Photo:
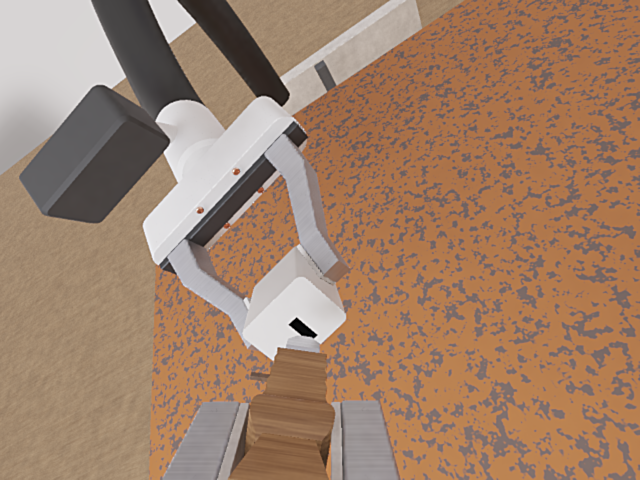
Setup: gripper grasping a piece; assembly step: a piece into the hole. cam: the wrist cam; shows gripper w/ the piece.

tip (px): (304, 338)
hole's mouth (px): (303, 329)
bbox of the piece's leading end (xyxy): [297, 335, 311, 341]
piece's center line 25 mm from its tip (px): (299, 372)
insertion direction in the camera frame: [-0.10, -0.28, 0.96]
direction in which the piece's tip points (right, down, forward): [0.00, -0.16, 0.99]
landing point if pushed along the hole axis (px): (303, 323)
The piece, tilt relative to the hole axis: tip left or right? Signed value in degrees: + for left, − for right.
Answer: -6
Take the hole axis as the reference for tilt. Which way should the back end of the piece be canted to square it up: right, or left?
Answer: It should be canted right.
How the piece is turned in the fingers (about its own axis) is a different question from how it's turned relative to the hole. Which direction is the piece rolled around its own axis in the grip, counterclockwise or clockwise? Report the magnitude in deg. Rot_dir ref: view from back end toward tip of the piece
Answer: 10° clockwise
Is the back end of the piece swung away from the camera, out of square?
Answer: No
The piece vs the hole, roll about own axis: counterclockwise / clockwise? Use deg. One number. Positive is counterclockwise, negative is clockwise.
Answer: +36
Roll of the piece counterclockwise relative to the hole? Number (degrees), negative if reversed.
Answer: +36
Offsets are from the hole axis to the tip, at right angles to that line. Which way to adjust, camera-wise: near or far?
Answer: Far.
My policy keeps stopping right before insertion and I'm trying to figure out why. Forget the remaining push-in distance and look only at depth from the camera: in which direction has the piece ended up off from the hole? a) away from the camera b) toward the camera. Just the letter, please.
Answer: b
